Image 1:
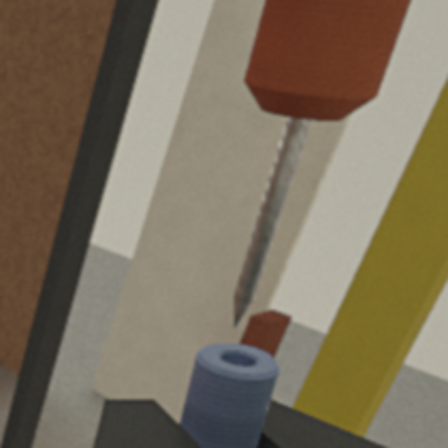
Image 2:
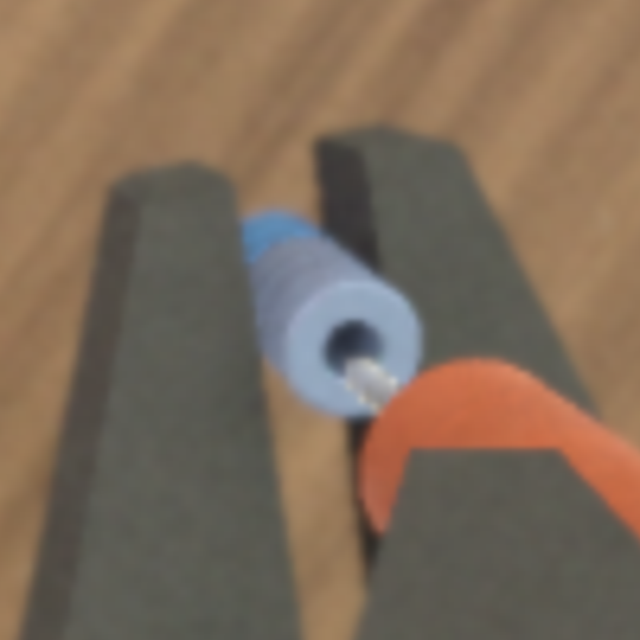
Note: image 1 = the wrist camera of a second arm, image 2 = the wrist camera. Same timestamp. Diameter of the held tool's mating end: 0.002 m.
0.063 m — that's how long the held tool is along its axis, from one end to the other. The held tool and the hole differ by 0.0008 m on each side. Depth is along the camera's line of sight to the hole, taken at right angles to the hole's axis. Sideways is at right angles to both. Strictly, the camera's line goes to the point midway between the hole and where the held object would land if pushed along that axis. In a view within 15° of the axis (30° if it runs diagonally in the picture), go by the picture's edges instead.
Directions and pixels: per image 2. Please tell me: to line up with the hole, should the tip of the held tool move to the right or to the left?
right

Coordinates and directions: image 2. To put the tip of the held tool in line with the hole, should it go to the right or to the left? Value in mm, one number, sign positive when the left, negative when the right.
-1.2

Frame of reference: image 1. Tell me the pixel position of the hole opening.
(238, 357)

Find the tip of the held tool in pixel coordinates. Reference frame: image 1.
(234, 327)

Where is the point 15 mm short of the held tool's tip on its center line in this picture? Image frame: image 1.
(284, 166)

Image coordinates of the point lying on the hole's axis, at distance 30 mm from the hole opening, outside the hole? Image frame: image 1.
(335, 9)

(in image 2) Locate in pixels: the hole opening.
(353, 350)

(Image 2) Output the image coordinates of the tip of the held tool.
(347, 363)

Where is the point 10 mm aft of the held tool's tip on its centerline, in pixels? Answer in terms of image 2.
(398, 407)

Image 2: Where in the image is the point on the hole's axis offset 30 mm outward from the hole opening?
(506, 496)

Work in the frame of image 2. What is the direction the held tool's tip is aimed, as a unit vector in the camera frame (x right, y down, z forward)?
[-0.10, -0.37, 0.92]

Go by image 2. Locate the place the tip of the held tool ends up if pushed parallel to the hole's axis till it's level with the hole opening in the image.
(334, 351)

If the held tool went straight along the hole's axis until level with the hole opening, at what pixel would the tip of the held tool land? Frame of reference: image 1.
(226, 357)
